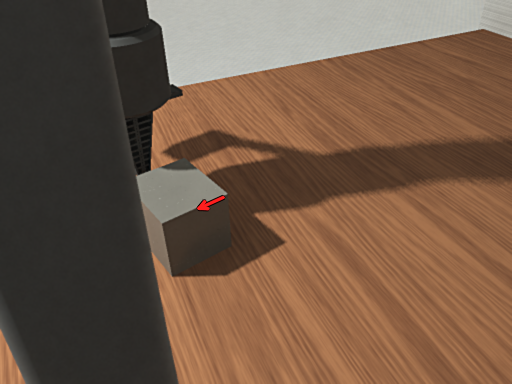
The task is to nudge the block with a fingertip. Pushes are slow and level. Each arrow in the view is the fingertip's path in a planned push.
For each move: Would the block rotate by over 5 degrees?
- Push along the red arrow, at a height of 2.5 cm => No
